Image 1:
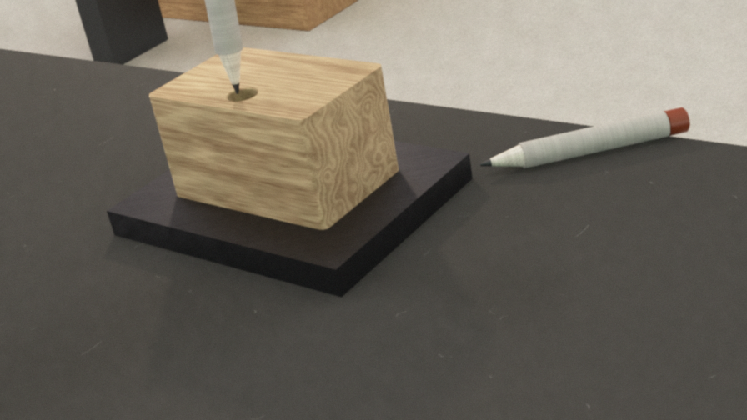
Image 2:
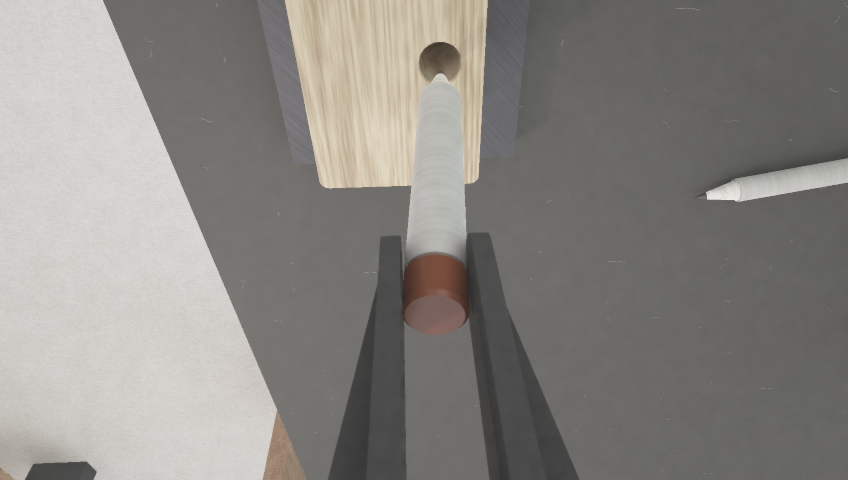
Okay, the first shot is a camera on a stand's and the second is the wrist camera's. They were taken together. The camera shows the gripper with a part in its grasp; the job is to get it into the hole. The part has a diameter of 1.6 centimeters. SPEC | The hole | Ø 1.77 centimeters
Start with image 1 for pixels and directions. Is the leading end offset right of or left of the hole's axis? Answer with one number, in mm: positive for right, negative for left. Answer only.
-2.5
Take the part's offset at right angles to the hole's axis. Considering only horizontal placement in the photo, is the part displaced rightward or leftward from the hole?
It's displaced leftward.
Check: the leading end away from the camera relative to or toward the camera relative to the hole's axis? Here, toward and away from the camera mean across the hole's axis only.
away
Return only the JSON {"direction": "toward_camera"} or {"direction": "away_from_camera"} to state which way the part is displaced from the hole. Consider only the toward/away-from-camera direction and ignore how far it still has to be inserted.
{"direction": "away_from_camera"}
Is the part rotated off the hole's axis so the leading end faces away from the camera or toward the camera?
toward
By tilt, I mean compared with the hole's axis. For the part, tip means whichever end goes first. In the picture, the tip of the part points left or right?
left
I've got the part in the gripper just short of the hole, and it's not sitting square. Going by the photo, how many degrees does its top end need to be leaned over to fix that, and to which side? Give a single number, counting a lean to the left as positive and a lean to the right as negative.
2°
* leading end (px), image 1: (237, 93)
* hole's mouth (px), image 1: (242, 94)
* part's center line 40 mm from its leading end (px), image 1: (224, 26)
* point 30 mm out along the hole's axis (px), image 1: (230, 45)
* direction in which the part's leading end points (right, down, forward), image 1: [0.12, 0.88, 0.45]
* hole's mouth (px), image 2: (440, 63)
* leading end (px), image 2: (440, 72)
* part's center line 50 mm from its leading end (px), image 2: (439, 133)
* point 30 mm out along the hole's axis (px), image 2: (443, 97)
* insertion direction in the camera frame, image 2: [-0.02, -0.66, 0.75]
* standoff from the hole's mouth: 0.2 mm
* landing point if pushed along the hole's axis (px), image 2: (440, 72)
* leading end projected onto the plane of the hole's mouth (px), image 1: (237, 93)
